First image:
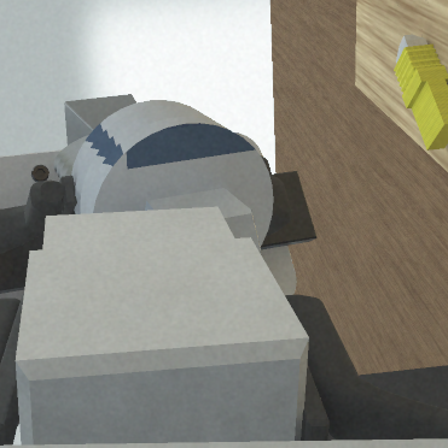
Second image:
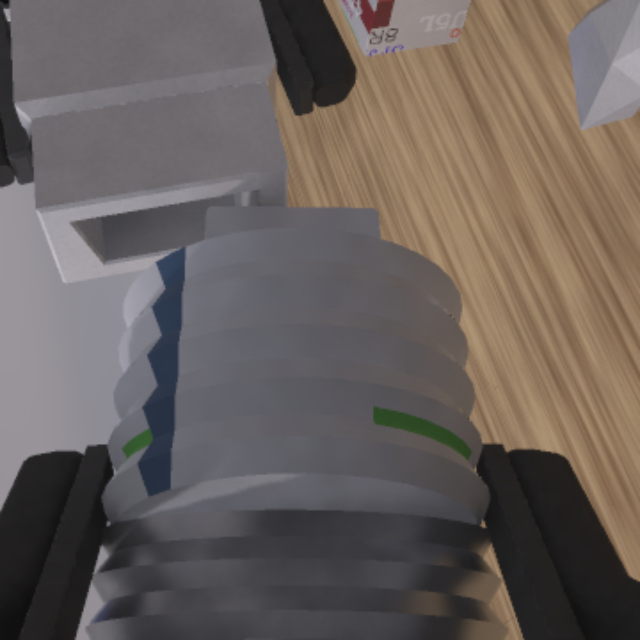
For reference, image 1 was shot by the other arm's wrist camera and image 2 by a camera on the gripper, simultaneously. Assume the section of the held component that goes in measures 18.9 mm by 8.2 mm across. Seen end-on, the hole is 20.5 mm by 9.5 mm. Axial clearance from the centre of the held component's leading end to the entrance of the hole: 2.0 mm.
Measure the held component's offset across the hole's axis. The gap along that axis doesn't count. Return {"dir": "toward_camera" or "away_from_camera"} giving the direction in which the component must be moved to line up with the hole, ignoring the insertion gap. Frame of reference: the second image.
{"dir": "toward_camera"}
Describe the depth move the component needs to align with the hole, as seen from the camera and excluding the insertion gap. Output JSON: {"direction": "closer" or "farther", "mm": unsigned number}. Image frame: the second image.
{"direction": "closer", "mm": 1.3}
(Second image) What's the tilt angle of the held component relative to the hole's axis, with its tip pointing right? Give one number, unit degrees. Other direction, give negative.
11
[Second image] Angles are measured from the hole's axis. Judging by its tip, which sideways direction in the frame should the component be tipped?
Left
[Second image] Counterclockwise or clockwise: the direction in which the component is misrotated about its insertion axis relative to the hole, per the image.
clockwise
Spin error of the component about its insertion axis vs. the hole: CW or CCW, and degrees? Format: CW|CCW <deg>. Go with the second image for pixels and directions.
CW 2
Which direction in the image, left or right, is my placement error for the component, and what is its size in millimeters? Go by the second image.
Right, 13.3 mm
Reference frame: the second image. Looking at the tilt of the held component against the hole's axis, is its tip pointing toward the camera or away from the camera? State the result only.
away
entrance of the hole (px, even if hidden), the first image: (133, 255)
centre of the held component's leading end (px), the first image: (212, 242)
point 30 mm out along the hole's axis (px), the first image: (120, 184)
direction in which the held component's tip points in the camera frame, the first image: [0.31, 0.22, -0.93]
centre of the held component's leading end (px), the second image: (290, 226)
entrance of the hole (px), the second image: (171, 229)
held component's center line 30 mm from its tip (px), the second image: (295, 495)
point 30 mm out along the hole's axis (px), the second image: (214, 498)
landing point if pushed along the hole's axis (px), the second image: (287, 211)
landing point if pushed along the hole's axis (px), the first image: (215, 248)
